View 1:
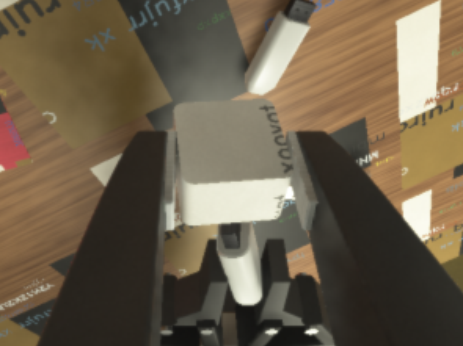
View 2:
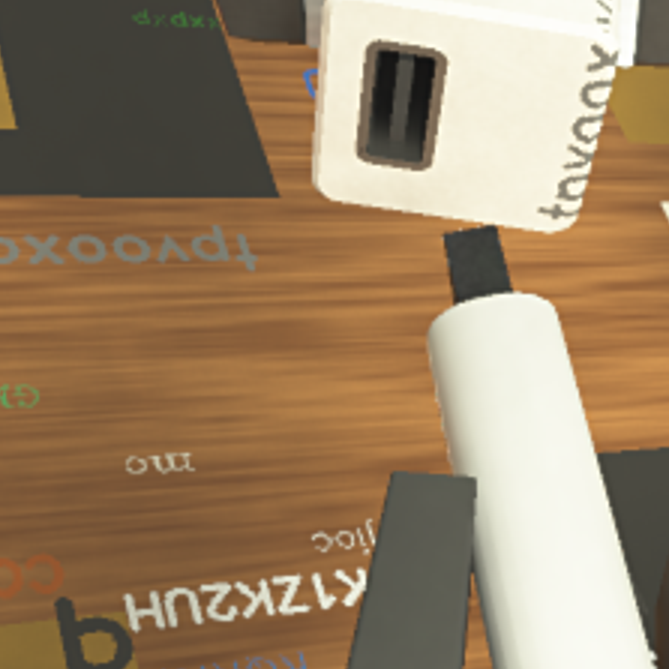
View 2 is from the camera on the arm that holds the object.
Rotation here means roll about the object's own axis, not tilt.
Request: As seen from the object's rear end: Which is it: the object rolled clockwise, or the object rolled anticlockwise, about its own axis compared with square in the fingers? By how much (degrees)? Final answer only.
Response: 7 degrees anticlockwise

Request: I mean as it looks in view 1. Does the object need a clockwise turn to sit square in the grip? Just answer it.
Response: No

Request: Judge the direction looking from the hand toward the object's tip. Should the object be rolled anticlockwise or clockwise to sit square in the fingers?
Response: Clockwise

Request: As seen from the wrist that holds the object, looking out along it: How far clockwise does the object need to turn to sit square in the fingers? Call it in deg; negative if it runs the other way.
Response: 7

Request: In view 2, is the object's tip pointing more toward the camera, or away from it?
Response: Away

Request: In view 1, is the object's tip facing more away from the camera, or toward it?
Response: Toward
